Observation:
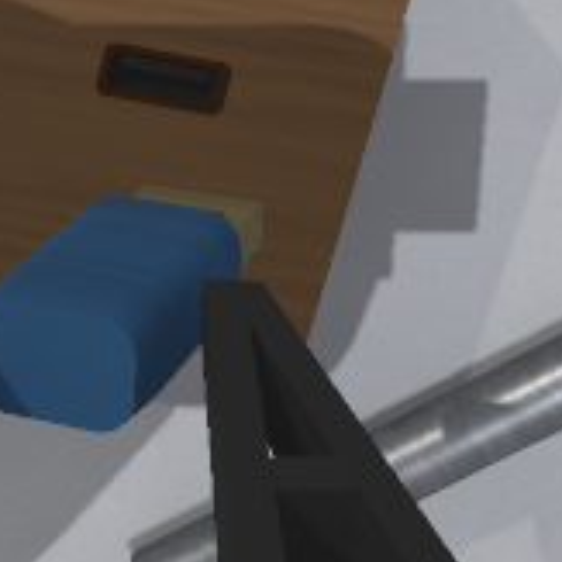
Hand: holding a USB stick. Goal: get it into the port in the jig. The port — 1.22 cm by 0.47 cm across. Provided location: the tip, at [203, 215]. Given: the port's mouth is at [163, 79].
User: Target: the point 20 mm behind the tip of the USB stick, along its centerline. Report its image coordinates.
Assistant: [133, 283]

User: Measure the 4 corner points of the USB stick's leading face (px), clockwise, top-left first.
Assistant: [145, 183], [263, 202], [261, 247], [143, 227]

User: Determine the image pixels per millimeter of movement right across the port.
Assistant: 9.3

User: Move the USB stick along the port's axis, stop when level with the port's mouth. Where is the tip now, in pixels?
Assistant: [191, 97]

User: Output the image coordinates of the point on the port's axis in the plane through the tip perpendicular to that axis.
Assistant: [171, 195]

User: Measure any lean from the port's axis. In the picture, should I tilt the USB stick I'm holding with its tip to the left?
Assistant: Yes

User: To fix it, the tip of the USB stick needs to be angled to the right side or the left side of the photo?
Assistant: It needs to be angled to the left side.

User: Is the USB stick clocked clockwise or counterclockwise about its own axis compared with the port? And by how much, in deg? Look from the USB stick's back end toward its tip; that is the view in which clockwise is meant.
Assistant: 12° counterclockwise

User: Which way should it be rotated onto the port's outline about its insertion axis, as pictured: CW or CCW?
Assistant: CW

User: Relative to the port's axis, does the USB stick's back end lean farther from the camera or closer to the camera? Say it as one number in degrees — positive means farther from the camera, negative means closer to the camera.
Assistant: -16

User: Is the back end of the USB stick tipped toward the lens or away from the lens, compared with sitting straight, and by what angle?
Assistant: Toward the lens, 16°

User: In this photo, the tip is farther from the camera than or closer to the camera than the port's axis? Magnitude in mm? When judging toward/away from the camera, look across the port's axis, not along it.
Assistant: 2.4 mm farther

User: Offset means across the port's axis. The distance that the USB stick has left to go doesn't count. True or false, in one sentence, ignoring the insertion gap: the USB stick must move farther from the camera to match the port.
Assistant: False, it must not move farther from the camera.

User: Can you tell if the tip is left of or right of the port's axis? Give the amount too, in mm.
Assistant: 2.8 mm right
